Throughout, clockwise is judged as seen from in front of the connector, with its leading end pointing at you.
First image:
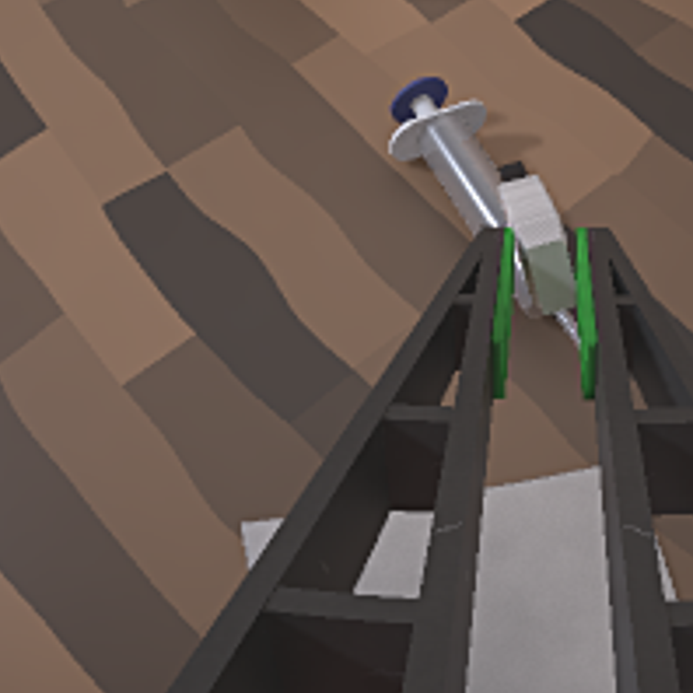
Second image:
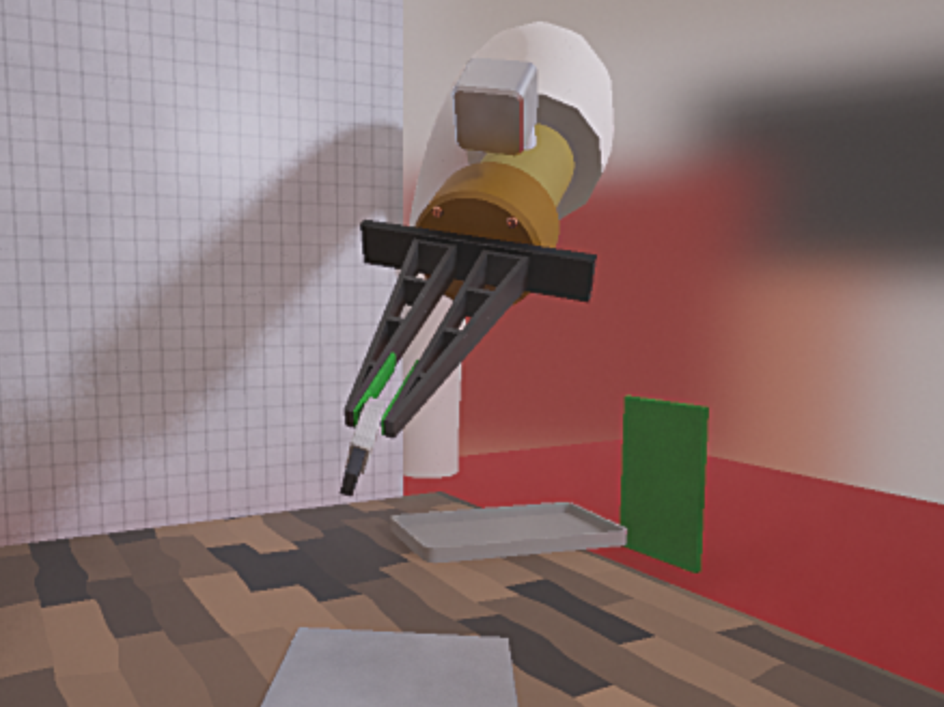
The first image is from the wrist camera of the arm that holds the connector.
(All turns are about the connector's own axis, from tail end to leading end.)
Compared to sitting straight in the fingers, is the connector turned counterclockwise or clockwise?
clockwise

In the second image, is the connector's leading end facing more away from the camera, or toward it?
toward

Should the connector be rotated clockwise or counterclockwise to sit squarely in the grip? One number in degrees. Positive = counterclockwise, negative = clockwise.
14
